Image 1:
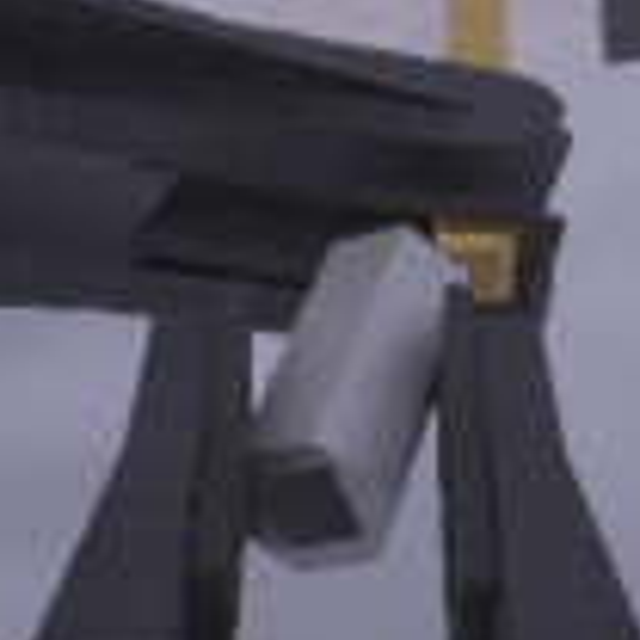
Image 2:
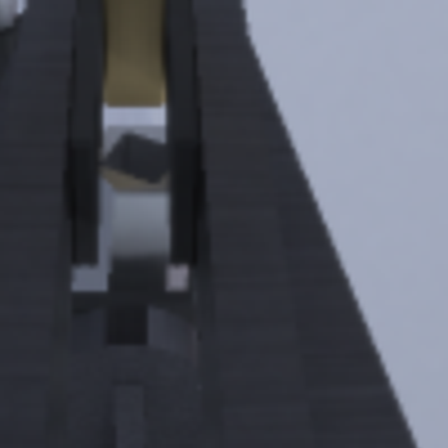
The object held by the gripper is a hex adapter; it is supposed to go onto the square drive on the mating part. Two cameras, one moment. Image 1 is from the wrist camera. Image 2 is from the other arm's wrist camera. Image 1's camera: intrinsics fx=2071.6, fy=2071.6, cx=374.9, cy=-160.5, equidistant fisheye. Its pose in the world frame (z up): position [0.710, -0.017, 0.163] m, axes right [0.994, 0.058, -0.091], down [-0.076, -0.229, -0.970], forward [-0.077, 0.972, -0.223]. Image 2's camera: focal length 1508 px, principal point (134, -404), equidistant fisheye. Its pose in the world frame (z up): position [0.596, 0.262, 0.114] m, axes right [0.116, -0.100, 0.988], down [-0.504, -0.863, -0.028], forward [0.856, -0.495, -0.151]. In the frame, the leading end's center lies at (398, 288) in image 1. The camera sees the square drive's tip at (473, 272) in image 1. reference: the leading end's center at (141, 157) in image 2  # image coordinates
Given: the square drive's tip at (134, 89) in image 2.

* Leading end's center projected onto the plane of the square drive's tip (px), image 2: (141, 133)
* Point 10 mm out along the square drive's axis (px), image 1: (472, 337)

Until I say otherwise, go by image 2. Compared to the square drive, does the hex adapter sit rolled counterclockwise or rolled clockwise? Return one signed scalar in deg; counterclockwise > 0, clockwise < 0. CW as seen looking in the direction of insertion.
25

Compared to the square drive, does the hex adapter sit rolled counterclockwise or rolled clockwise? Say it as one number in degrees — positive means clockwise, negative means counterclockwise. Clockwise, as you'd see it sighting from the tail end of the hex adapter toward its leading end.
-25
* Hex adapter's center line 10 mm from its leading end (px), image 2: (135, 224)
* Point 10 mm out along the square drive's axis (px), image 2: (134, 147)
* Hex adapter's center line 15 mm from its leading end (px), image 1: (352, 399)
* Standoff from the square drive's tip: 4 mm

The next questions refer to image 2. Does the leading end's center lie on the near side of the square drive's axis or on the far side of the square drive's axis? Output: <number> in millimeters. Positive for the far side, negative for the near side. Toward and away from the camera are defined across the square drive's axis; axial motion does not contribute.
-6

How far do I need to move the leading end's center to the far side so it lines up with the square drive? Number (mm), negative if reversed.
6

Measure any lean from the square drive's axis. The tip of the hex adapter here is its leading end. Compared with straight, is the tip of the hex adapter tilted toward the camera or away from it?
The tip is tilted 11° away from the camera.

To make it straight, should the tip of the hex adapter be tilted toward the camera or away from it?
The tip should be tilted 11° toward the camera.
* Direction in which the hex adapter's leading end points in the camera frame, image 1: [0.24, -0.37, 0.90]

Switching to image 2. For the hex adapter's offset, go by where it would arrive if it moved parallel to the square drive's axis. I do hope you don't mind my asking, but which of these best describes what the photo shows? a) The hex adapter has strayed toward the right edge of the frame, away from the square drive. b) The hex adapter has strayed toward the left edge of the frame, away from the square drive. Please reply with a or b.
a

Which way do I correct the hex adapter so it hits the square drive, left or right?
left
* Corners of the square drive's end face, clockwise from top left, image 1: (442, 244), (506, 246), (503, 300), (440, 298)
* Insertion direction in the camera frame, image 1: [0.05, -0.33, 0.94]

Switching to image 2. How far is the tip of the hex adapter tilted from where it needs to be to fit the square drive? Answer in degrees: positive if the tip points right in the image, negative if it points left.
+4°

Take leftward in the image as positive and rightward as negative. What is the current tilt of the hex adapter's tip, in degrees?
-4°
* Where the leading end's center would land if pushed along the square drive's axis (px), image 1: (399, 262)
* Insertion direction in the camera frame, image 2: [0.00, -0.86, -0.51]
